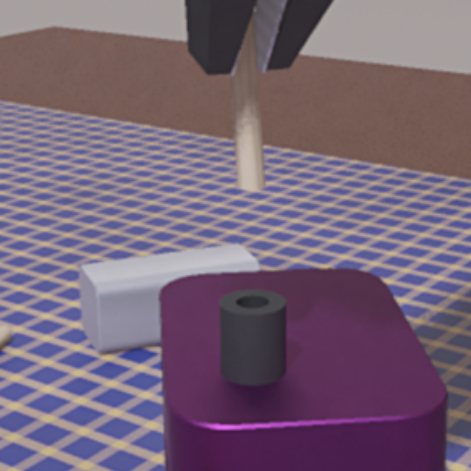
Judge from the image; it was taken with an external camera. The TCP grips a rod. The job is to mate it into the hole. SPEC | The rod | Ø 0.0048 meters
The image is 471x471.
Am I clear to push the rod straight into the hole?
Not yet. Swing the rod's tail end 3° to the right, pivoting on its leading end. Then push it straight in.
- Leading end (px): (251,185)
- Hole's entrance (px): (252,301)
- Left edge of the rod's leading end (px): (237,186)
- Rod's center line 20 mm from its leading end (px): (243,71)
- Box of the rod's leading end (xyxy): [237, 181, 265, 190]
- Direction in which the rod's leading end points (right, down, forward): [0.07, 0.94, 0.32]
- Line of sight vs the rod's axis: 72°

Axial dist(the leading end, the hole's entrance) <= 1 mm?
No
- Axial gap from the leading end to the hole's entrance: 0.021 m
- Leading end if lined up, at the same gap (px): (251,185)
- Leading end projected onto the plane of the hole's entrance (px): (252,302)
